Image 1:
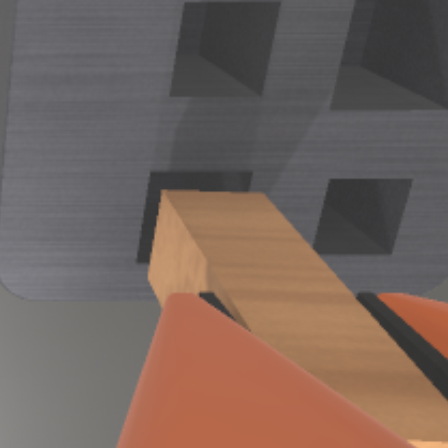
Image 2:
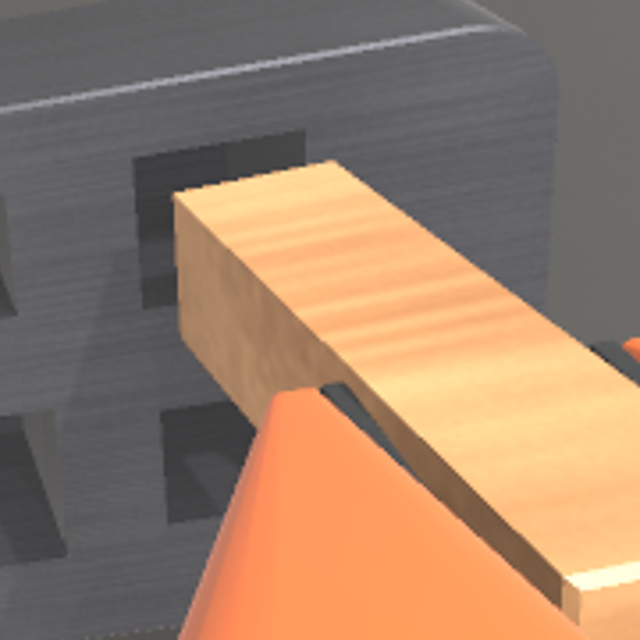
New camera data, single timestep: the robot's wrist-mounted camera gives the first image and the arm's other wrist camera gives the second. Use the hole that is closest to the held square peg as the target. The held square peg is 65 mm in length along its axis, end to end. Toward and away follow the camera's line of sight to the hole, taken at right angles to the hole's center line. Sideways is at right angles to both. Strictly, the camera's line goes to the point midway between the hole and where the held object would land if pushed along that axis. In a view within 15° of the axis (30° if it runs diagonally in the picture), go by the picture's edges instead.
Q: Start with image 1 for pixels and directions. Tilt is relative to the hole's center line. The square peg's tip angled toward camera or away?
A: away
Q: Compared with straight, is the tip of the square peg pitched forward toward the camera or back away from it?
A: The tip is pitched back away from the camera.
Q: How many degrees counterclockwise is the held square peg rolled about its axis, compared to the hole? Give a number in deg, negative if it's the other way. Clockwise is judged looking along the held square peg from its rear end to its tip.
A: 0
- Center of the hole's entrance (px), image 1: [193, 218]
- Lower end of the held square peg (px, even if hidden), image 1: [202, 234]
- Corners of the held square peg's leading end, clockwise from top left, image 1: [165, 192], [256, 195], [239, 275], [151, 272]
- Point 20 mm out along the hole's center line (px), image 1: [240, 270]
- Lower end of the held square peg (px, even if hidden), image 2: [252, 248]
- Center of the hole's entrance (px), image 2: [221, 221]
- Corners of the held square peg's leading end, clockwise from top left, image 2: [178, 196], [322, 167], [323, 298], [184, 326]
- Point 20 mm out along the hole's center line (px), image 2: [286, 306]
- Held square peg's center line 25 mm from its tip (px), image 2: [372, 362]
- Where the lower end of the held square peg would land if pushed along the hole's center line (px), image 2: [231, 221]
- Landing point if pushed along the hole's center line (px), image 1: [187, 217]
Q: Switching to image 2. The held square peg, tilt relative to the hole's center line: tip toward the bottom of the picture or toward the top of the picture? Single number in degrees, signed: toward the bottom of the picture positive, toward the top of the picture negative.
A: 1
